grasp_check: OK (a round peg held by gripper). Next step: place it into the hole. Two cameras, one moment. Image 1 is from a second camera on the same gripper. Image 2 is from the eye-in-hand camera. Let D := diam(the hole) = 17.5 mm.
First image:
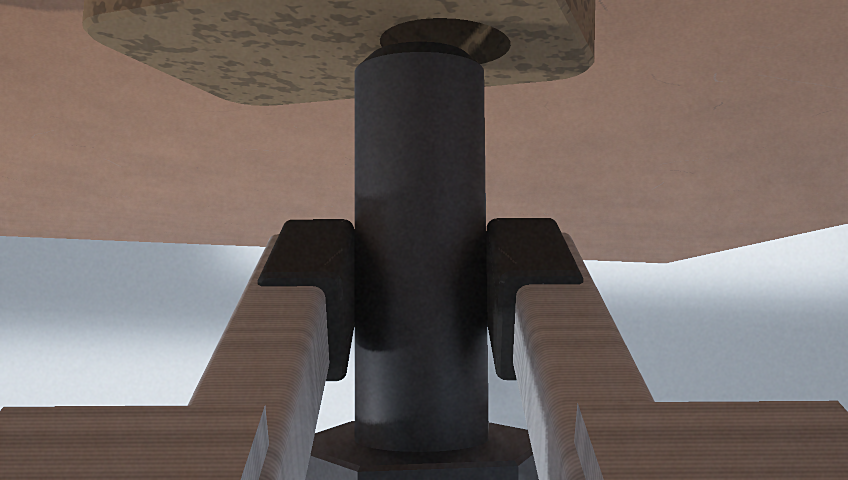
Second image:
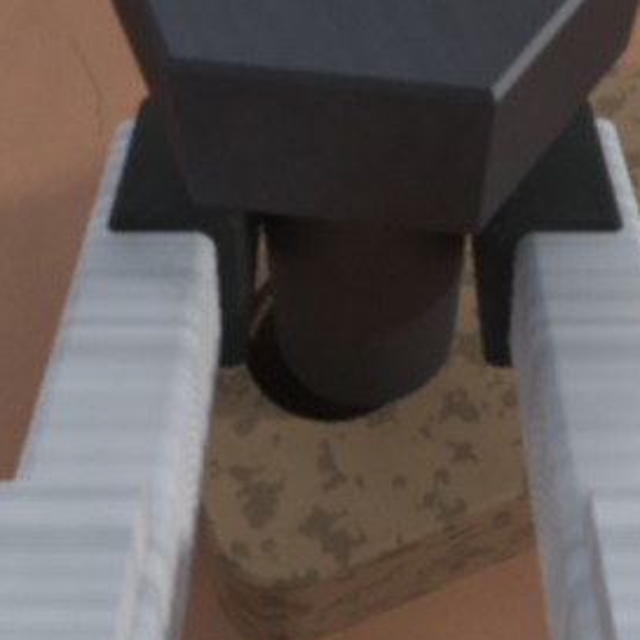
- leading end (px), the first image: [419, 58]
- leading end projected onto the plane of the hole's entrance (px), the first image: [419, 43]
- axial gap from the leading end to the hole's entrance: 2.1 mm

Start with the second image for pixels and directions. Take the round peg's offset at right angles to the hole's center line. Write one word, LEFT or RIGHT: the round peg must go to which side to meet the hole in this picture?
LEFT

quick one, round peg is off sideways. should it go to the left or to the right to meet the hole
to the left

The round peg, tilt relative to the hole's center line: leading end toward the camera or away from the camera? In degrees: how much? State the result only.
toward, 1.4 deg
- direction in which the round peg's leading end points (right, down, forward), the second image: [0.00, 0.53, 0.85]
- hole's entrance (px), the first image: [445, 44]
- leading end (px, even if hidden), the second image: [365, 329]
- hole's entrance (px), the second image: [329, 336]
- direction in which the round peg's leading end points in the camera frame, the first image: [-0.01, -1.00, 0.08]

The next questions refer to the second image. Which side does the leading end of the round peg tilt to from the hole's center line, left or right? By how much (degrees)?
right, 2.8 deg

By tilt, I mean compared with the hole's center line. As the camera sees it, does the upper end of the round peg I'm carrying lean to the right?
No
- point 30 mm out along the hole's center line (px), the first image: [436, 268]
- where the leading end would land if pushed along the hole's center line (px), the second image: [364, 337]
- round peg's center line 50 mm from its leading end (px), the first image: [421, 440]
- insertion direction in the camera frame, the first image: [0.04, -0.99, 0.10]
